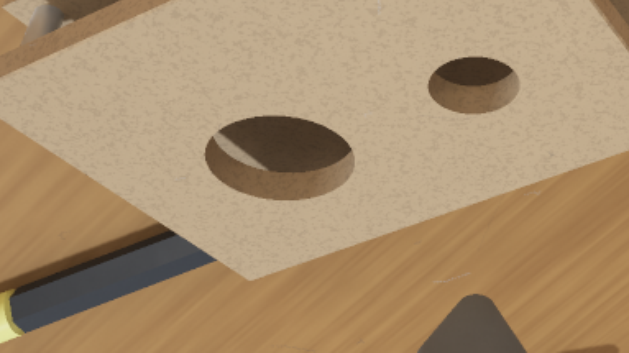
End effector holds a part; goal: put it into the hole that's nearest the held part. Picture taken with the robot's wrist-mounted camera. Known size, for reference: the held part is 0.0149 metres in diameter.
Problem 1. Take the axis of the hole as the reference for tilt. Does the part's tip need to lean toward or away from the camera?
It needs to lean toward the camera.
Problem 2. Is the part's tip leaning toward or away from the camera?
It's leaning away from the camera.
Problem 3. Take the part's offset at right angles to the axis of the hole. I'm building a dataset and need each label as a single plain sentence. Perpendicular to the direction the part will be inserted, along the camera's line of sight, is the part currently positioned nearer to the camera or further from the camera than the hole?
It is positioned nearer to the camera.
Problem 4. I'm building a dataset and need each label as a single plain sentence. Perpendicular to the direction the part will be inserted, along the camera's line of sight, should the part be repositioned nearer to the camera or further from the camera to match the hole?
It should be repositioned further from the camera.
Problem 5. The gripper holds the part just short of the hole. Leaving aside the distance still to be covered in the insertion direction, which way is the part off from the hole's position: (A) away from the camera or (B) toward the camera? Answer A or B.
B
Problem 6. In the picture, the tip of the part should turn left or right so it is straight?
left
